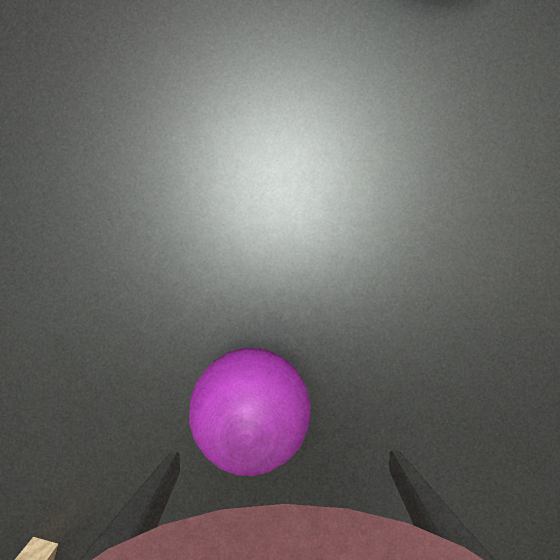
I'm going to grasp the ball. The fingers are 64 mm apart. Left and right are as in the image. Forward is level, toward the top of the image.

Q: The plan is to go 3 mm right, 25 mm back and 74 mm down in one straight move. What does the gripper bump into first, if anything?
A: The ball
